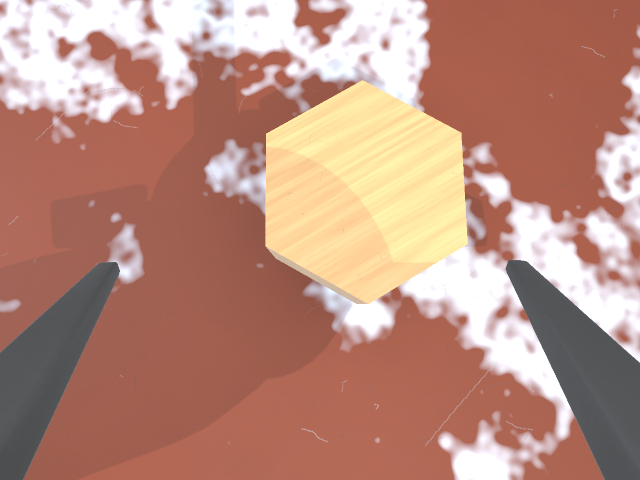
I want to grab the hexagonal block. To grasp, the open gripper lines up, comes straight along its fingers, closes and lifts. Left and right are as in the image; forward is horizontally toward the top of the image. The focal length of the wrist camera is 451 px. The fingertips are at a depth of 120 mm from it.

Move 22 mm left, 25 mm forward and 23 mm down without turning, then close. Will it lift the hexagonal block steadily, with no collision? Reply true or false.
false
